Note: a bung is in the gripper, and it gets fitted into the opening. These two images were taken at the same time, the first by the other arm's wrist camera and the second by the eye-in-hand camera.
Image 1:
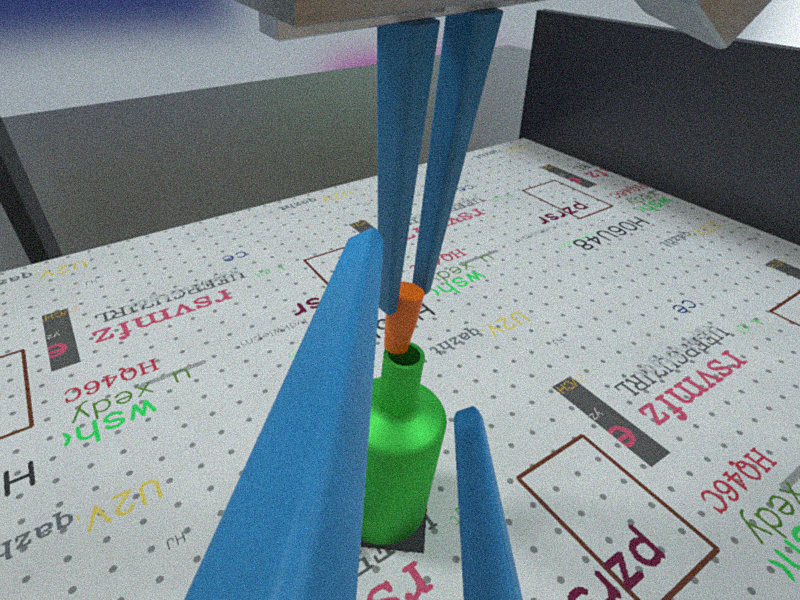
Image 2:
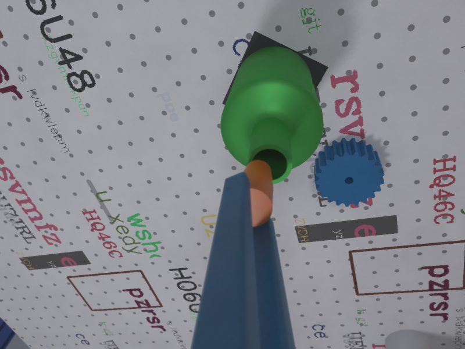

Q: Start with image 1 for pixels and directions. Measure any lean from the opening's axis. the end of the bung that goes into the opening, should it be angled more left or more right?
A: right
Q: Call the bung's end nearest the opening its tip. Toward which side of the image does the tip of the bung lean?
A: Left
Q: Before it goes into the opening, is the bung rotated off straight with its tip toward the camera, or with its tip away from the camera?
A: It's rotated with its tip toward the camera.
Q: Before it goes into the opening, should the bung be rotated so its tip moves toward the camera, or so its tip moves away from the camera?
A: It should be rotated so its tip moves away from the camera.
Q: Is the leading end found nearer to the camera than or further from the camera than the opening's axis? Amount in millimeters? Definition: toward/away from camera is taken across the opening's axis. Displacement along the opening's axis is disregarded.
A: 3.3 mm further
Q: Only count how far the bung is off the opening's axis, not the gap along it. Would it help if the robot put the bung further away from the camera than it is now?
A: No
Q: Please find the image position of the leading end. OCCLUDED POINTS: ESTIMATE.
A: (395, 346)
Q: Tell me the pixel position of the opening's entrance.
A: (404, 354)
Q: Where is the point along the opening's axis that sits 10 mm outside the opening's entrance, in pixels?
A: (406, 339)
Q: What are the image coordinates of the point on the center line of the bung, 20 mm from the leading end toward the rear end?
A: (402, 313)
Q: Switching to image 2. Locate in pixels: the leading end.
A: (258, 172)
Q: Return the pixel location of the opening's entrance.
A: (269, 164)
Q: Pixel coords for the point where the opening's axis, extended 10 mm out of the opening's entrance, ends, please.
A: (268, 175)
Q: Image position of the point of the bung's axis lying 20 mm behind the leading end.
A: (253, 192)
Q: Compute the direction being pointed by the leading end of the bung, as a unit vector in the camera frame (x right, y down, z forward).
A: [0.15, -0.42, 0.90]
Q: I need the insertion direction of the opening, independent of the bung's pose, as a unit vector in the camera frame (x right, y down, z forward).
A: [0.11, -0.48, 0.87]
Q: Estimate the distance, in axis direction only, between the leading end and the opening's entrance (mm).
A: 1.6
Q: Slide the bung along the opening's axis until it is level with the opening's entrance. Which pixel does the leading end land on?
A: (258, 170)
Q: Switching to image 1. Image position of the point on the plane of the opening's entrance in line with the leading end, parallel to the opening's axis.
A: (395, 348)
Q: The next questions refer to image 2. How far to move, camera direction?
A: 3.2 mm toward the camera.
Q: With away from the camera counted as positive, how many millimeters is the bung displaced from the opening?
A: 3.2 mm
